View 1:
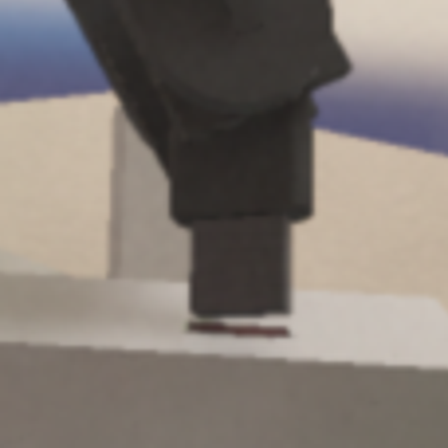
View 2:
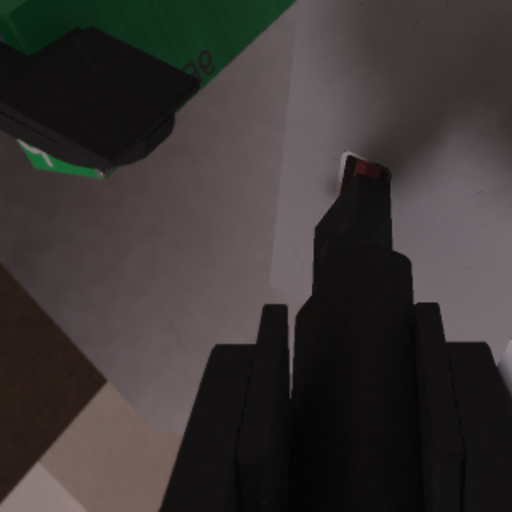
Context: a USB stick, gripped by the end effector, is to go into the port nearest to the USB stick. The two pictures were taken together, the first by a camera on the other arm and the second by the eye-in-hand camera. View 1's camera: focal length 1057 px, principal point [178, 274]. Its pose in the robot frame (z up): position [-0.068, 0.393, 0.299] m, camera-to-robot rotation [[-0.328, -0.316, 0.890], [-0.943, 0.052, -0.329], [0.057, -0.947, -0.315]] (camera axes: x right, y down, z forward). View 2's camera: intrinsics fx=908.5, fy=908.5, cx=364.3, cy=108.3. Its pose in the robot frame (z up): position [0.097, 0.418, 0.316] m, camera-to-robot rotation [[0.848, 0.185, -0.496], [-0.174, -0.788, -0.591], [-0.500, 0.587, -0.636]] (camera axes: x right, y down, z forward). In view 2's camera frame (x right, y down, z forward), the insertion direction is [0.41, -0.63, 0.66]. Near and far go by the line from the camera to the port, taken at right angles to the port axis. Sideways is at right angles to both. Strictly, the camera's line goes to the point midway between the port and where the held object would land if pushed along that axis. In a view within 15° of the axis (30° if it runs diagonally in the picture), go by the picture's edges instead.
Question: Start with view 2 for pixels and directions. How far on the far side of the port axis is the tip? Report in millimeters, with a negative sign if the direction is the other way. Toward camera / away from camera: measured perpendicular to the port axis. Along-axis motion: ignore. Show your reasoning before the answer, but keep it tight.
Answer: View 2: tip at [351, 205], port at [360, 195]
View 1: tip at [240, 315], port at [238, 329]
Let g be the gap along the axis, d the offset away from view 2's camera, and s the offset to the right in view 2
s ≈ -0.3 mm
In view 2 it looks 1.7 mm out along the axis: 0.8 g + 0.59 d = 1.7
In view 1 it looks 0.1 mm across the axis (right is positive): 0.99 d + 0.14 s = 0.1
Solving: g = 2.0 mm, d = 0.1 mm
Final answer: 0.1
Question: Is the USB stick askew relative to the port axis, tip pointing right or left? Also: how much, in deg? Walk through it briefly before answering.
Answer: Tip at [351, 205]
30 mm back along its center line: [351, 444]
If it were straight, that would be at [224, 416]
The difference has a component of 122.8 px right
At about 10.18 px/mm, that's 122.8 / 10.18 = 12.1 mm
Its back end leans asin(12.1 / 30) = 24° that way, so its tip points left
Final answer: left, 24°
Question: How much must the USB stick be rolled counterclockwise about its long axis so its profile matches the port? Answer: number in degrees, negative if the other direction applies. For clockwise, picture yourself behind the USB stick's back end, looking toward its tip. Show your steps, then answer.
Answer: Across its tip, its midline runs from [334, 200] to [367, 210]
Matched to the port, that would run from [332, 204] to [369, 207]
So it's rolled about 19° clockwise
Final answer: 19
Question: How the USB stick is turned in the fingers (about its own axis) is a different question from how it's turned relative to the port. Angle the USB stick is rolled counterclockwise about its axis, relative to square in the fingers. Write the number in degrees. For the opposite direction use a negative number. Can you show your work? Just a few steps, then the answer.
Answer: Across its tip, its midline runs from [334, 200] to [367, 210]
Square in the fingers, that would run from [332, 205] to [369, 205]
So it's rolled about 27° clockwise
Final answer: -27
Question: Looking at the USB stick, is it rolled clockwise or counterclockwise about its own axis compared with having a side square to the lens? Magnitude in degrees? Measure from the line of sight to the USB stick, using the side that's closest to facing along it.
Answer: clockwise, 27°
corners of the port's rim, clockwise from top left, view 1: [186, 321], [288, 327], [292, 339], [186, 332]
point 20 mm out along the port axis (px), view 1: [250, 167]
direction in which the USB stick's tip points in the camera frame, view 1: [-0.01, 0.98, -0.21]
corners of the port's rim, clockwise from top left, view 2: [347, 153], [387, 171], [372, 234], [335, 217]
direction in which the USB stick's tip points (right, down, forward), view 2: [-0.01, -0.70, 0.71]
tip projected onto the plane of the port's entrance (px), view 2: [357, 194]
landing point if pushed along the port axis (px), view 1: [239, 330]
